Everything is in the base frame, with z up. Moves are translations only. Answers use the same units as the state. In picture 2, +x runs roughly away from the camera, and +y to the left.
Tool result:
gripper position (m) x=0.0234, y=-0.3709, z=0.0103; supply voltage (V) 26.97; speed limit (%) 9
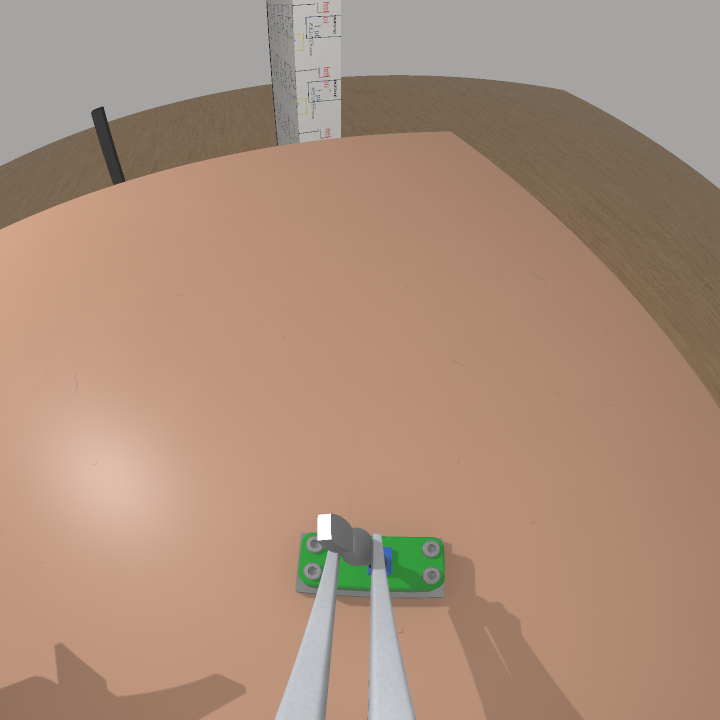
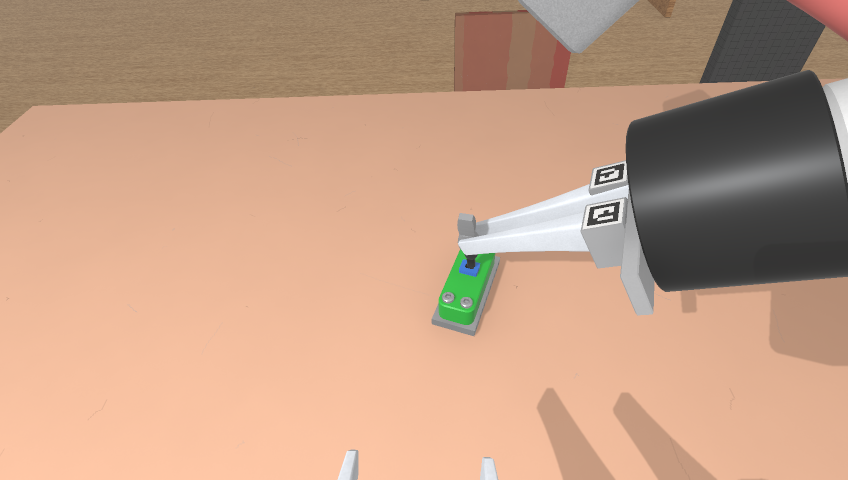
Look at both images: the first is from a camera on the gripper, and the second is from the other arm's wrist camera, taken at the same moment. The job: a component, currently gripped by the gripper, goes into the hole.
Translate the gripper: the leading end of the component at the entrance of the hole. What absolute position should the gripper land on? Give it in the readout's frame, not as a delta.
x=0.0227, y=-0.3698, z=0.0097
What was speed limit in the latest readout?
9%
